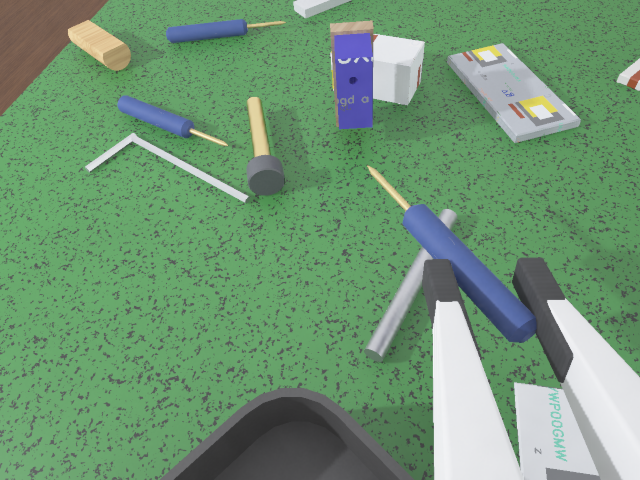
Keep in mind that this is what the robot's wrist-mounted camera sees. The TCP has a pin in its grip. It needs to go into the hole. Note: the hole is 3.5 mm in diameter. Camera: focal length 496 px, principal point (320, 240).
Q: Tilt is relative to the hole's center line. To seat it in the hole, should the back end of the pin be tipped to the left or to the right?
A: left
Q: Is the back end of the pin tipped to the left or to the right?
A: right
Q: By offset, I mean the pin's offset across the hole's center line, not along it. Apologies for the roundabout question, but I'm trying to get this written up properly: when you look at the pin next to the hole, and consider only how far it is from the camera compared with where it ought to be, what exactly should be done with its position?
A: Move it farther from the camera
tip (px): (367, 165)
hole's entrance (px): (353, 80)
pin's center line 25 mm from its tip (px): (413, 214)
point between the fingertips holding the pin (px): (480, 270)
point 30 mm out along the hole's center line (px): (356, 128)
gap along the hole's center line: 54.0 mm
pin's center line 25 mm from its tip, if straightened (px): (372, 223)
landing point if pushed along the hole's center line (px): (359, 72)
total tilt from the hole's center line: 30°
